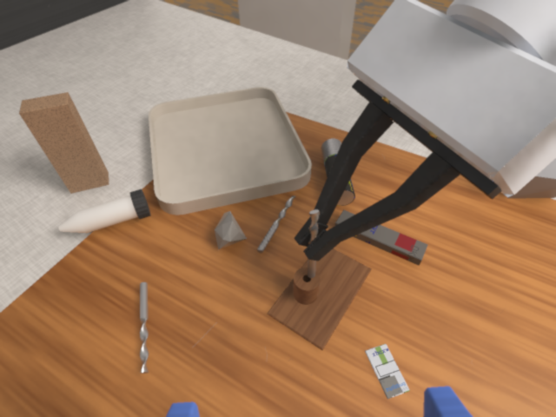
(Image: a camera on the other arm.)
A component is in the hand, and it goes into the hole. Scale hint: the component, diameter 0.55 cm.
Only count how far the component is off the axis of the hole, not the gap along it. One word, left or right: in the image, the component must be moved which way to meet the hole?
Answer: left
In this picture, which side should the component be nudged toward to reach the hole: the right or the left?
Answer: It should be nudged toward the left.
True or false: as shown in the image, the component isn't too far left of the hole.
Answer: True
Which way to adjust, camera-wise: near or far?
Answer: Near.
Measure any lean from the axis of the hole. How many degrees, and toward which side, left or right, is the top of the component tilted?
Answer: 2 degrees, left
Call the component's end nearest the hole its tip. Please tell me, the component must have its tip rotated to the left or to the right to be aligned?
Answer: To the left.
